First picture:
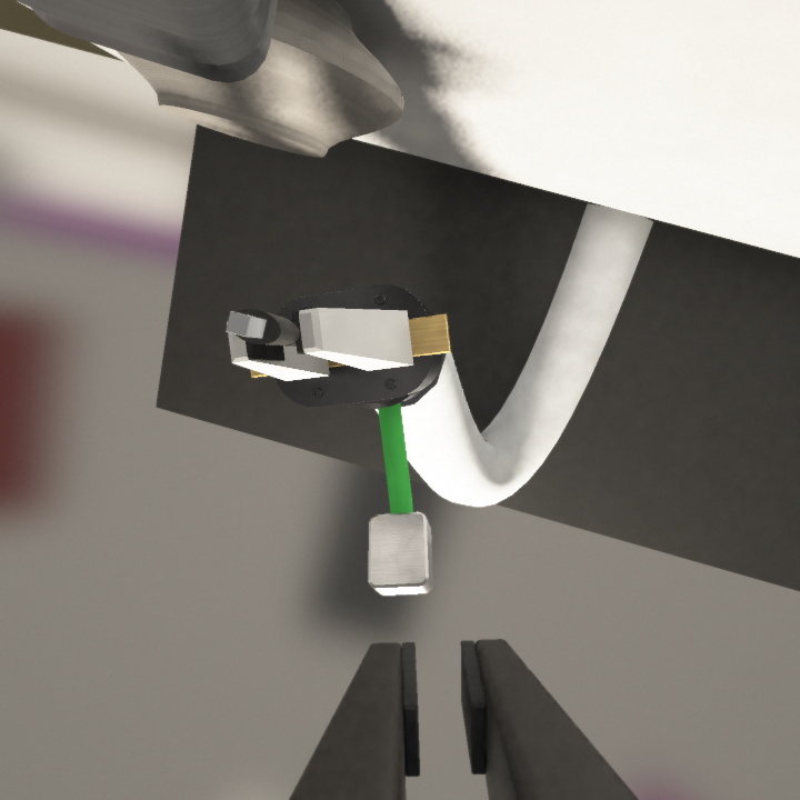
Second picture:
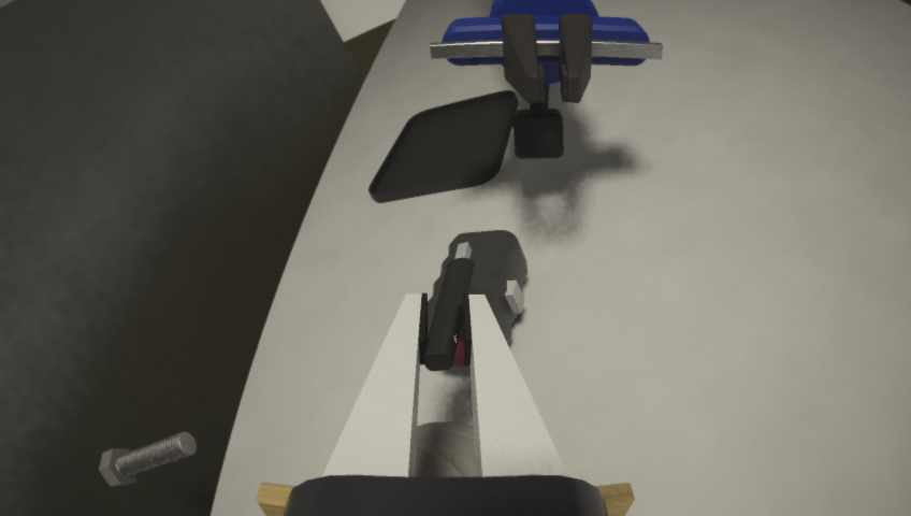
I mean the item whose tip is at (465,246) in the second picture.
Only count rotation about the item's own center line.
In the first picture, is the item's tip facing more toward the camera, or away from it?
toward
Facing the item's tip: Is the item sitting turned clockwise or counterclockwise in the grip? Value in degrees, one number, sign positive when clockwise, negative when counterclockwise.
+22
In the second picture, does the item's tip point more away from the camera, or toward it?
away
